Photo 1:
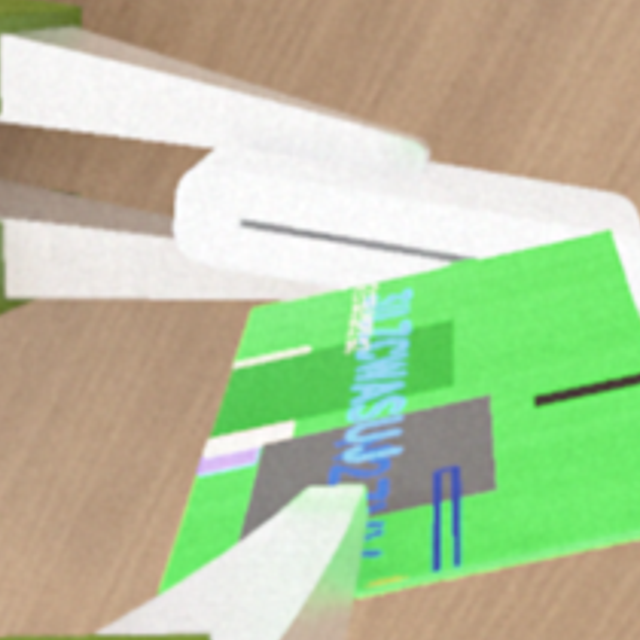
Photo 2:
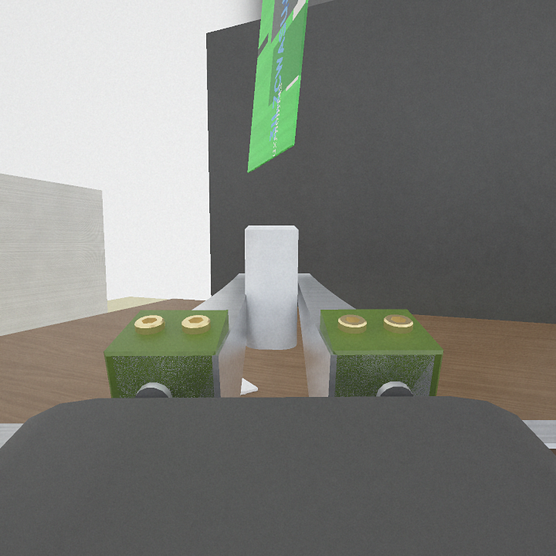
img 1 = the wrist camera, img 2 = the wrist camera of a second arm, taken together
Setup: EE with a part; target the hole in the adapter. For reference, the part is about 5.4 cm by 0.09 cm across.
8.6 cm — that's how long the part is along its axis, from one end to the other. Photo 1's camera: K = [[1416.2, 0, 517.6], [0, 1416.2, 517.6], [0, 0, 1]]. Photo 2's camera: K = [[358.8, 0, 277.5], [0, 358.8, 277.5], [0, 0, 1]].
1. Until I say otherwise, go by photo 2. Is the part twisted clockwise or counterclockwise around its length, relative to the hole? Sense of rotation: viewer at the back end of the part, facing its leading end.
Counterclockwise

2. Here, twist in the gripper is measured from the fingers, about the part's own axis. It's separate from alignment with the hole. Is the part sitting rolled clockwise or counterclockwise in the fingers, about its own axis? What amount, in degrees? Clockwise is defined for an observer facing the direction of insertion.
Counterclockwise, 12°

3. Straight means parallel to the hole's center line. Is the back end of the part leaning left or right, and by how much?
Right, 5°

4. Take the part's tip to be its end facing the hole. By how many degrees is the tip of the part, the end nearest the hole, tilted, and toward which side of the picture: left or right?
5° to the left

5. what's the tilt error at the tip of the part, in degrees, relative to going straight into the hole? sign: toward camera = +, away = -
+3°

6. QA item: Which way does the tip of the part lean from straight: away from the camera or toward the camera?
The tip leans 3° toward the camera.

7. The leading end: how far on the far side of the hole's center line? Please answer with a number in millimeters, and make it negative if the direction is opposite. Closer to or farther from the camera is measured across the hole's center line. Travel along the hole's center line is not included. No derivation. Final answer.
5.3

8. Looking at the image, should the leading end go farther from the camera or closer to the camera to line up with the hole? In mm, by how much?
Closer, 5.3 mm
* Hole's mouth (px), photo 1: (406, 251)
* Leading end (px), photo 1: (431, 270)
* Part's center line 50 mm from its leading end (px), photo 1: (427, 416)
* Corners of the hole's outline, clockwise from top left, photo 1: (242, 218), (569, 272), (567, 283), (241, 229)
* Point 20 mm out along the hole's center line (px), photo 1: (396, 281)
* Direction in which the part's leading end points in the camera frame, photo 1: [-0.04, -0.49, 0.87]
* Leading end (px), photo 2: (266, 161)
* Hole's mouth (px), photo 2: (275, 226)
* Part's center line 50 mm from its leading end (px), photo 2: (278, 29)
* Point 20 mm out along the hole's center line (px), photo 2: (276, 173)
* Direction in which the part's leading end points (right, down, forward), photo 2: [-0.10, 0.99, 0.08]
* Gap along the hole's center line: 25.4 mm
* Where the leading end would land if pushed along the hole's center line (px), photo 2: (266, 226)
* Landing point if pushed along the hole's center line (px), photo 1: (440, 232)
